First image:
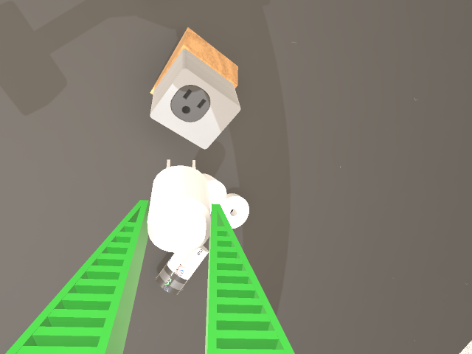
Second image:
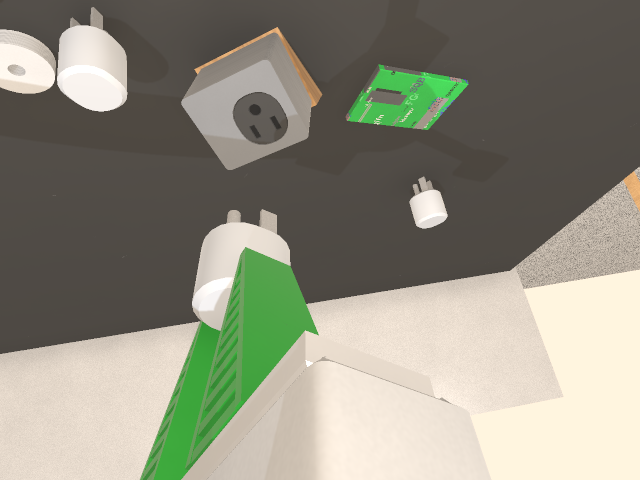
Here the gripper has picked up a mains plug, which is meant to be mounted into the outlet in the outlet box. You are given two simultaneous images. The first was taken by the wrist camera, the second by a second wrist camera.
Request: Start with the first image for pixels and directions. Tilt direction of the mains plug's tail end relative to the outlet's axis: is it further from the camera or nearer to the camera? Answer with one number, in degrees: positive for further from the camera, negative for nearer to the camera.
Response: -6

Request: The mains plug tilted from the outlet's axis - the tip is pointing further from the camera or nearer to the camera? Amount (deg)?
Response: further, 6°

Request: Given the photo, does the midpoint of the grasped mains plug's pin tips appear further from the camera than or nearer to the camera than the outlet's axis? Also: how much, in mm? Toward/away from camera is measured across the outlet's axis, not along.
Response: nearer, 4.6 mm

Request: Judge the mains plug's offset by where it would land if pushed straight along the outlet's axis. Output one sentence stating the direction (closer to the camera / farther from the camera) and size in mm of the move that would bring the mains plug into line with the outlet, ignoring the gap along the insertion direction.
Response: Move it 4.6 mm farther from the camera.

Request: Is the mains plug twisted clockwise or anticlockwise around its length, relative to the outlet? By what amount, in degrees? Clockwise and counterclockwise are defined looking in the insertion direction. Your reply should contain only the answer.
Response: anticlockwise, 34°
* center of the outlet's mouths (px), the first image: (190, 104)
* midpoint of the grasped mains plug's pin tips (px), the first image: (181, 173)
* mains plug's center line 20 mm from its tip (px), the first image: (180, 195)
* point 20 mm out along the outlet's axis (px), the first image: (191, 117)
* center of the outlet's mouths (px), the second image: (260, 119)
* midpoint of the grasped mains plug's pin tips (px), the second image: (248, 219)
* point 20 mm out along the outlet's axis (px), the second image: (255, 137)
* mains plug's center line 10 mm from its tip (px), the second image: (247, 237)
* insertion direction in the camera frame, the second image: [0.03, -0.65, 0.76]
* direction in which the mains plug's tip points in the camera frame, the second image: [-0.07, -0.68, 0.73]
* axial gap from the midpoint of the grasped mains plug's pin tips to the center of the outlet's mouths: 90.3 mm
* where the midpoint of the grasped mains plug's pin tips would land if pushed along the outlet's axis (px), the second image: (273, 113)
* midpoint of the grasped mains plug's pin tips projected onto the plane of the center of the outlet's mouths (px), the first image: (181, 98)

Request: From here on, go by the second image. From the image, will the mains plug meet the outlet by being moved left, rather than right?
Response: Yes

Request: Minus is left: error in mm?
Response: 5.9 mm
